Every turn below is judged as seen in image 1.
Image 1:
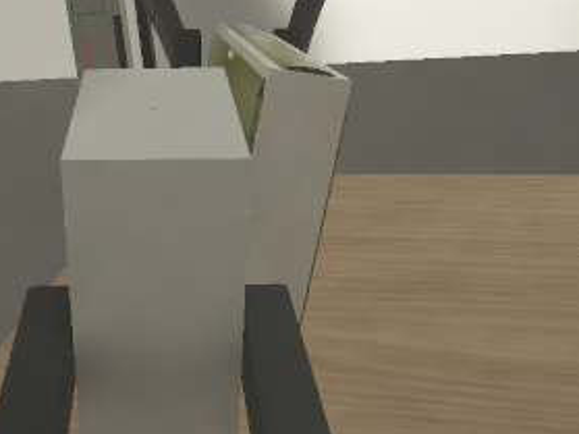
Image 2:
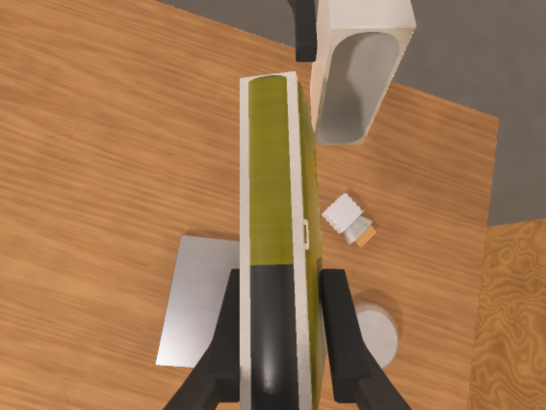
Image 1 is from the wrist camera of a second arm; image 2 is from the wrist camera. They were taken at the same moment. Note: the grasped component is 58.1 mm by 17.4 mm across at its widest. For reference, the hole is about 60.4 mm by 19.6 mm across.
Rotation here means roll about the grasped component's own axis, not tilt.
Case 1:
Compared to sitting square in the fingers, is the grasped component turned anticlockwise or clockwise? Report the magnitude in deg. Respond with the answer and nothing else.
10° clockwise

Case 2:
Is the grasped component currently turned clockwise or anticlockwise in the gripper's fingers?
Clockwise
